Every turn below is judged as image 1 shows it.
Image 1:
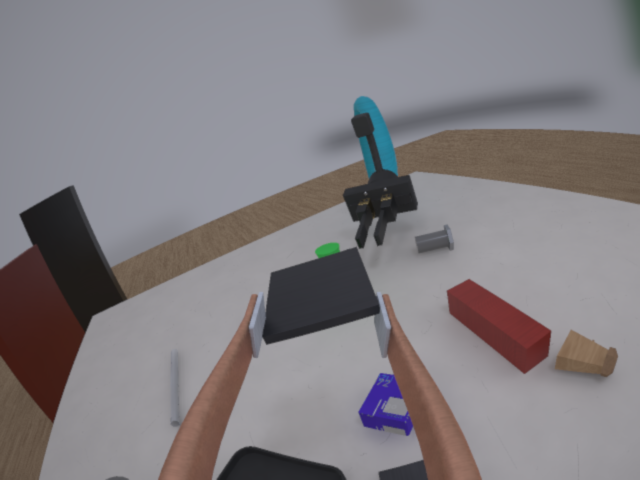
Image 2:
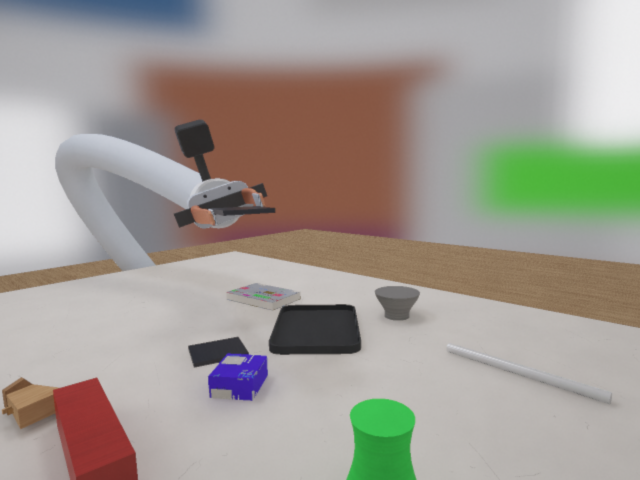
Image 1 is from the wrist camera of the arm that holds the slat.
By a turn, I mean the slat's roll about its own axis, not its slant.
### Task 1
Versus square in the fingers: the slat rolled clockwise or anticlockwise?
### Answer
anticlockwise

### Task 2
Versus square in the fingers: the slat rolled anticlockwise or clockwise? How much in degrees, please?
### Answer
anticlockwise, 17°
